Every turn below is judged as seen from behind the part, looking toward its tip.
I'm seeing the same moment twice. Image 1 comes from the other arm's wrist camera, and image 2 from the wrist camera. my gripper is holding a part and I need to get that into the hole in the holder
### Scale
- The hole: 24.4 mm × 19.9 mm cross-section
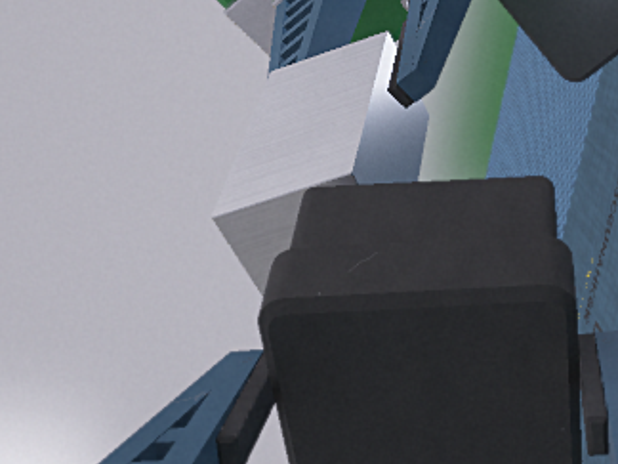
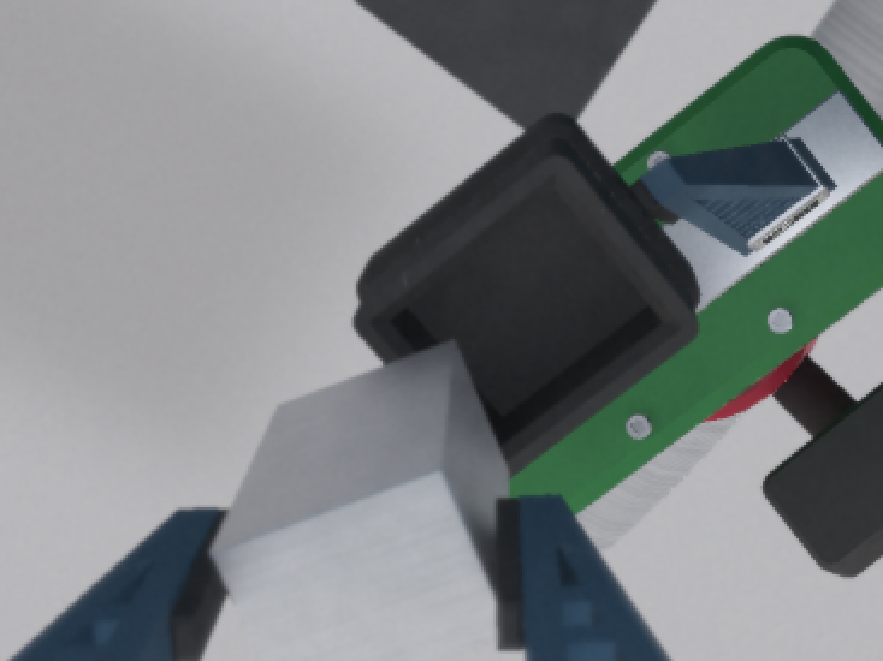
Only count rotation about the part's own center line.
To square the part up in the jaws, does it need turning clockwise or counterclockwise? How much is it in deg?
Clockwise, 19°
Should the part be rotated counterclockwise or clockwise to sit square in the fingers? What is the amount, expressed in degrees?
Clockwise, 19°
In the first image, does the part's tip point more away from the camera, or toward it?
Toward
